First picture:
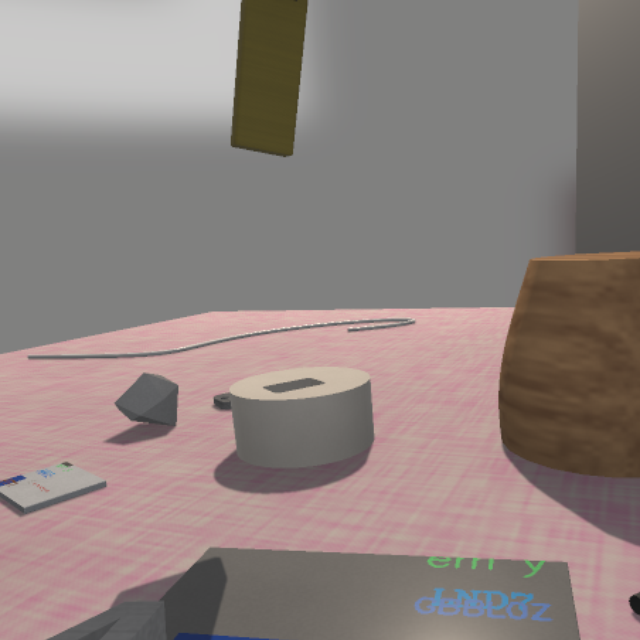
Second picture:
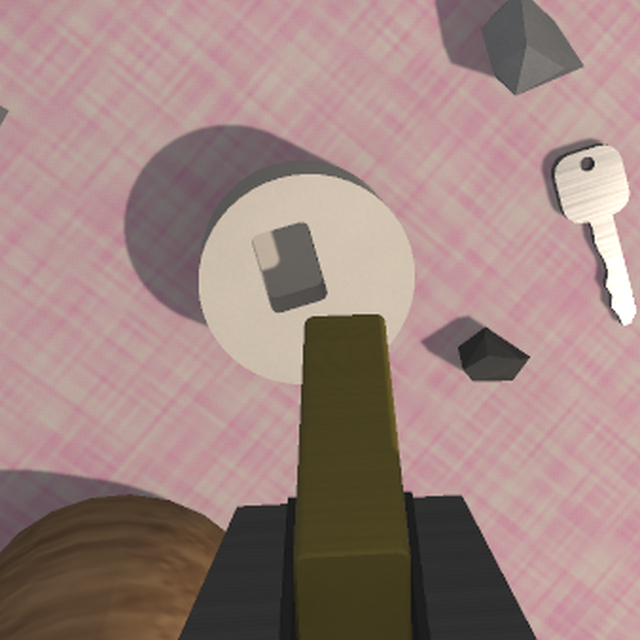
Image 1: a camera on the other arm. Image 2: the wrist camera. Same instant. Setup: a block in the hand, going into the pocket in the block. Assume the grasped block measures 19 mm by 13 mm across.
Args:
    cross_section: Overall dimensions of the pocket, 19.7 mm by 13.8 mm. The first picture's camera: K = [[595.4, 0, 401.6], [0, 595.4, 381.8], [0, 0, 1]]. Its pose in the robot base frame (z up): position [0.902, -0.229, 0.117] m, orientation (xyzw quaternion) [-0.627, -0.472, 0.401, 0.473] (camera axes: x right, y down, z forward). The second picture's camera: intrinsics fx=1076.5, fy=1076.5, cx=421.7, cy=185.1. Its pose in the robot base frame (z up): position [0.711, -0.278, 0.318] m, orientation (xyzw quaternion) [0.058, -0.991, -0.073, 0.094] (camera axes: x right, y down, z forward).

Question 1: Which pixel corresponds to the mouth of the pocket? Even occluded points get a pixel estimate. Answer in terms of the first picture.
(293, 385)
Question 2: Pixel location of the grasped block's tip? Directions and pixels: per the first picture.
(261, 151)
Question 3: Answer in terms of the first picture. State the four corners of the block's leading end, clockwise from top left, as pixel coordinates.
(229, 146), (234, 144), (293, 155), (285, 157)
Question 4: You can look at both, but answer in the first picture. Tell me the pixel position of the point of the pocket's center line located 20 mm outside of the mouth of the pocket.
(288, 330)
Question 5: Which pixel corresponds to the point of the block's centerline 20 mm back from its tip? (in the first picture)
(267, 86)
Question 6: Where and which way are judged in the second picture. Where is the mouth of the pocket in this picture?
(289, 267)
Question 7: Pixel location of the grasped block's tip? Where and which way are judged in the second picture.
(346, 366)
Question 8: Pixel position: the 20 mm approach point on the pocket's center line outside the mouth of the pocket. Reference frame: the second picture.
(295, 288)
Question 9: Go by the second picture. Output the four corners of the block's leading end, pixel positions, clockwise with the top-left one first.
(303, 315), (385, 312), (386, 414), (308, 418)
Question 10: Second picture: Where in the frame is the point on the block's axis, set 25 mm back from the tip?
(348, 453)
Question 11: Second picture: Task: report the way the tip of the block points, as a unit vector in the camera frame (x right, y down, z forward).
[-0.08, -0.34, 0.94]
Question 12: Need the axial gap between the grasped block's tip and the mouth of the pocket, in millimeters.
80.1
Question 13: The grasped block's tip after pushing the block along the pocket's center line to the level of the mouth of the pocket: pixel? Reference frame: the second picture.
(309, 257)
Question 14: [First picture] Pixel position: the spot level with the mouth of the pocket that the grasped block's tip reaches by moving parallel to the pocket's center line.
(285, 383)
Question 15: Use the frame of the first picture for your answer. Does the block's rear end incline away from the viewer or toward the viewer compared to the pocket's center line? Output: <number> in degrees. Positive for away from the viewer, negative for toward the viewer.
-3.7
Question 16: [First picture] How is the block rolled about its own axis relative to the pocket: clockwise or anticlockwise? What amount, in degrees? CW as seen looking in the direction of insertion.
13.2° clockwise
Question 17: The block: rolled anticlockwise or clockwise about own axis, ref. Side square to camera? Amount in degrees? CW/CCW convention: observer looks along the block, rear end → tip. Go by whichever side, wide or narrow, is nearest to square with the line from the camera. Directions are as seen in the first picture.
9.2° anticlockwise
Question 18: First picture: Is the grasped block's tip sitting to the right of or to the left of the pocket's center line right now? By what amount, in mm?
2.9 mm left
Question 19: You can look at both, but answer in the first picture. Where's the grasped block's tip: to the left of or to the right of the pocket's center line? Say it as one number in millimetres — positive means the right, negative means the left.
-2.9
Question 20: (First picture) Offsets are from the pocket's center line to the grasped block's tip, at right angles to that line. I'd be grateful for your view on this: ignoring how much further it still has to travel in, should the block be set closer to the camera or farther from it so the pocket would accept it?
closer
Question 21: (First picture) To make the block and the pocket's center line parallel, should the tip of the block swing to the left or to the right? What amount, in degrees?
11.3° right
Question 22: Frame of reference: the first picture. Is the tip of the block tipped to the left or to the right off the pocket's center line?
Left
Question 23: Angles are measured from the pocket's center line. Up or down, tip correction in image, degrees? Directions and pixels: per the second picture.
Down 10.6°
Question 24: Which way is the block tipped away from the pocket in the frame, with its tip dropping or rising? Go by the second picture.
rising
